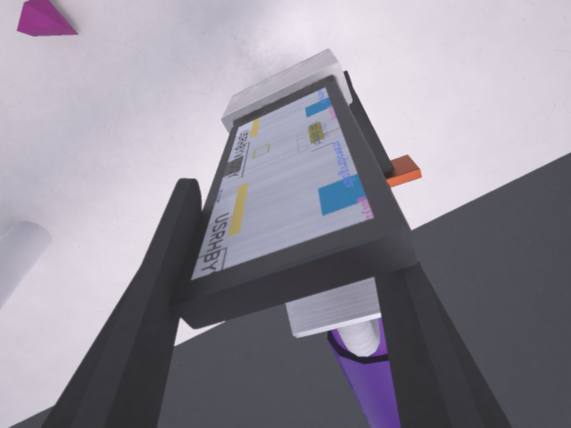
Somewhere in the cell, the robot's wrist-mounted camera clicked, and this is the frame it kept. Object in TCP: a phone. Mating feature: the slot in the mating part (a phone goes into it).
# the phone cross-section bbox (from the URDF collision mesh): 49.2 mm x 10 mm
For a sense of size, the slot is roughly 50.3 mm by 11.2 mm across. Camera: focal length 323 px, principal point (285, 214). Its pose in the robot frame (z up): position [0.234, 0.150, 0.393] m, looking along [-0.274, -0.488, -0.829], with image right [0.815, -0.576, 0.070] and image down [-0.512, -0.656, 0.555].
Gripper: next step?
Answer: It's lined up and straight, so push it straight in.

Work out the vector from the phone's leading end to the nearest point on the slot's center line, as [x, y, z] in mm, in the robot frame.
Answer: [-0.2, -0.4, 0.0]

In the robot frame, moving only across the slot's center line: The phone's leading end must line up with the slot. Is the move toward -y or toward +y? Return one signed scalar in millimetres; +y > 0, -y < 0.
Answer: -0.4

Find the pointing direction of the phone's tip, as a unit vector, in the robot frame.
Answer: [0.08, -0.01, -1.00]

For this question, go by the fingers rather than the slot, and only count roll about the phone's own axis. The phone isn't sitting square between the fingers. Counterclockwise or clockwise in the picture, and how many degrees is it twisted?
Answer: Counterclockwise, 26°

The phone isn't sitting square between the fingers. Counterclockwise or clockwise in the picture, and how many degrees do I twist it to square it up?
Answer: Clockwise, 26°

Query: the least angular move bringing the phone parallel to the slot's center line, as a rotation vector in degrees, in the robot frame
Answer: [-1, 0, 0]

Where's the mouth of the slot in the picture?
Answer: (285, 110)

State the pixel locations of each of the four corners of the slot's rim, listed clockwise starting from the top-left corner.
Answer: (230, 122), (334, 73), (342, 98), (242, 143)

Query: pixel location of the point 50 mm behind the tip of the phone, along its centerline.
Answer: (285, 170)

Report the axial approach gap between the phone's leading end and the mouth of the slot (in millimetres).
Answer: 7.0 mm

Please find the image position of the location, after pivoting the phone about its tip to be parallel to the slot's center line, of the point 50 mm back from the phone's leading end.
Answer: (285, 169)

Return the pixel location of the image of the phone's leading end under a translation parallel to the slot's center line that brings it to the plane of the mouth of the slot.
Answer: (285, 109)
